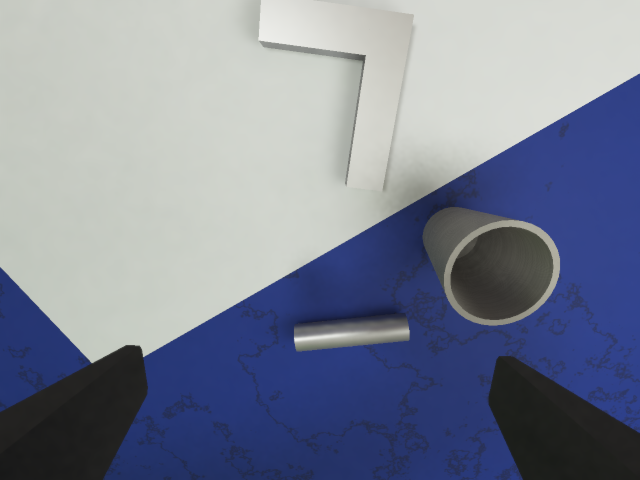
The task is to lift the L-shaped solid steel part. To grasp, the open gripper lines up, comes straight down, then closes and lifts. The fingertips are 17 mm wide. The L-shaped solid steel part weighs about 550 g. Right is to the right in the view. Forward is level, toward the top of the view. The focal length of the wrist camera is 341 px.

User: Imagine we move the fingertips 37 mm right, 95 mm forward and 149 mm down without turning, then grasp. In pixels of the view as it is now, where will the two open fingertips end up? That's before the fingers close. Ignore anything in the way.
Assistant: (297, 88) and (462, 92)

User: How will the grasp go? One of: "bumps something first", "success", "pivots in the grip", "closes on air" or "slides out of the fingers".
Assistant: success

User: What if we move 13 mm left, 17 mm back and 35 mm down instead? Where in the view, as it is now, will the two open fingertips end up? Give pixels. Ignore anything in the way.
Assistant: (163, 346) and (415, 353)

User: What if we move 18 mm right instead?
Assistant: (202, 369) and (551, 379)
